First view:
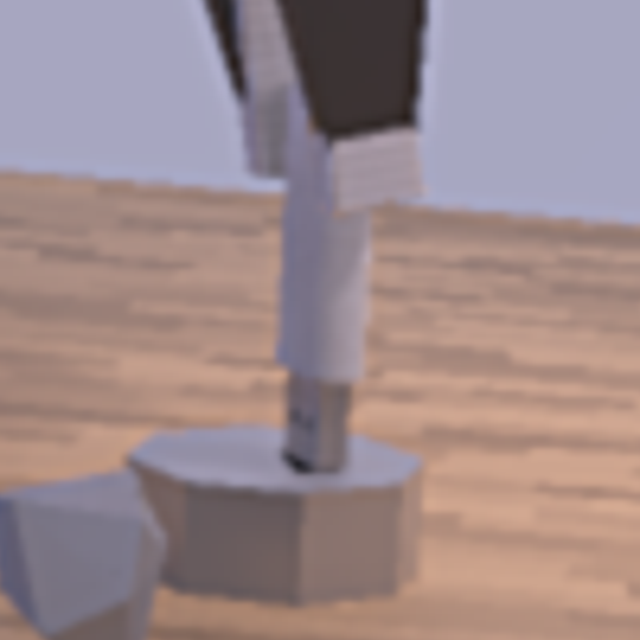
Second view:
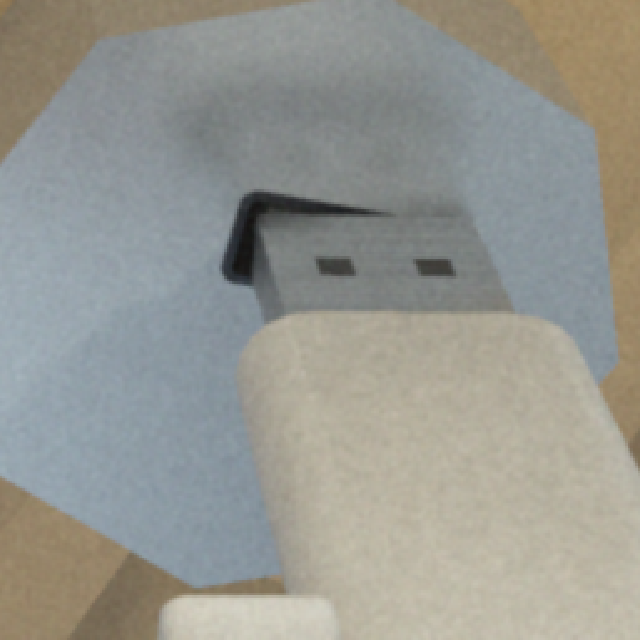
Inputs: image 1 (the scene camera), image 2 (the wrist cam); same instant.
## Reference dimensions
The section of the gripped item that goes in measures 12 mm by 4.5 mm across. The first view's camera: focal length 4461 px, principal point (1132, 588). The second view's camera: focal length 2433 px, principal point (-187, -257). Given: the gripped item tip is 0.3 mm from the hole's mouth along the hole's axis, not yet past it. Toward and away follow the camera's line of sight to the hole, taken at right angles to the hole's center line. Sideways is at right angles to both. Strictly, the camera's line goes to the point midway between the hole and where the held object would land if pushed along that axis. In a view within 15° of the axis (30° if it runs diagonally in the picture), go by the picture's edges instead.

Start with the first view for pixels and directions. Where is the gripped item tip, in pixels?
(314, 461)
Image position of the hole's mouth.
(308, 462)
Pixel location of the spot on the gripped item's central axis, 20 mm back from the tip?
(322, 312)
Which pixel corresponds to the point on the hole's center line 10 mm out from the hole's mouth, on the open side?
(312, 388)
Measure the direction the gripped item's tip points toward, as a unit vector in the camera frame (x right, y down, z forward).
[-0.09, 0.97, 0.21]
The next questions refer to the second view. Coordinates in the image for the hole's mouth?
(347, 255)
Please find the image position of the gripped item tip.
(361, 248)
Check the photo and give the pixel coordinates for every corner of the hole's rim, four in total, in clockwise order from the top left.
(251, 198), (465, 236), (441, 310), (229, 273)
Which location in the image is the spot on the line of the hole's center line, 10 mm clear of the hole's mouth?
(387, 356)
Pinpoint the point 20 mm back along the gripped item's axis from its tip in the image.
(441, 465)
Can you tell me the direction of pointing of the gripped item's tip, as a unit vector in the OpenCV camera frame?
[0.02, -0.33, 0.95]
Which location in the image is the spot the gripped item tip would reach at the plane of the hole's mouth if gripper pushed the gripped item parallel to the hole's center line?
(360, 246)
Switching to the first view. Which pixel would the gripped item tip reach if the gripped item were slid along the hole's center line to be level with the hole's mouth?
(314, 463)
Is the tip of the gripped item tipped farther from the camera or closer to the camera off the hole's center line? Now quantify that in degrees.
1 degree closer
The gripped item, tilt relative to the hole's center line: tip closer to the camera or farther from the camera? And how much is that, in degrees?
1 degree closer
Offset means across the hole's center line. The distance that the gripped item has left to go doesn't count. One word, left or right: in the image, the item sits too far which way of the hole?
right
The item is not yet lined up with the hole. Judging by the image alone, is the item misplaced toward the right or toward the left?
Toward the right
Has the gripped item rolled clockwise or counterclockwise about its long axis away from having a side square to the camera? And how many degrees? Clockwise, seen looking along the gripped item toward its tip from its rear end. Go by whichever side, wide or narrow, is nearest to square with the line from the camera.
Can't tell exactly from this view: probably between 11 degrees counterclockwise and 44 degrees counterclockwise. I'd look again from closer, or from another side.
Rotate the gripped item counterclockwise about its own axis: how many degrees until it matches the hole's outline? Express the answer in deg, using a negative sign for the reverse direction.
-11
